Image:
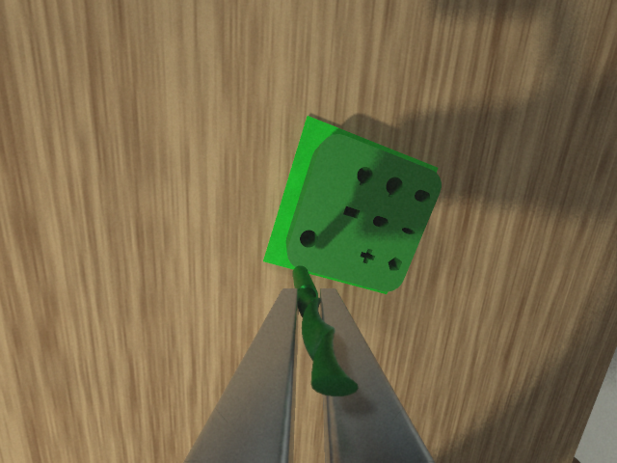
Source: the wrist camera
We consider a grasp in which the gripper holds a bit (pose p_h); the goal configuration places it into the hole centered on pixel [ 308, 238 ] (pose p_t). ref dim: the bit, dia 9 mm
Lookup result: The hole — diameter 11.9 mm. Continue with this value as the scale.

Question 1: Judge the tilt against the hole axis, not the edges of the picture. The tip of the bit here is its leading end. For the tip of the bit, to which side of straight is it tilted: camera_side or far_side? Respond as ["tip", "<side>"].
["tip", "far_side"]
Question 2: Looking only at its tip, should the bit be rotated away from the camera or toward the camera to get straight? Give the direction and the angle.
Toward the camera, 8.0°
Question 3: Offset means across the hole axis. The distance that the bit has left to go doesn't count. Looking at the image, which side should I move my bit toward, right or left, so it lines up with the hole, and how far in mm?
Right, 12.3 mm
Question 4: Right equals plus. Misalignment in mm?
-12.3 mm
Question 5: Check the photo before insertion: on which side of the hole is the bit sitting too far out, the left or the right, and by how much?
The left, 12.3 mm
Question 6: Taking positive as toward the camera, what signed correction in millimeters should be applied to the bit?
+11.6 mm
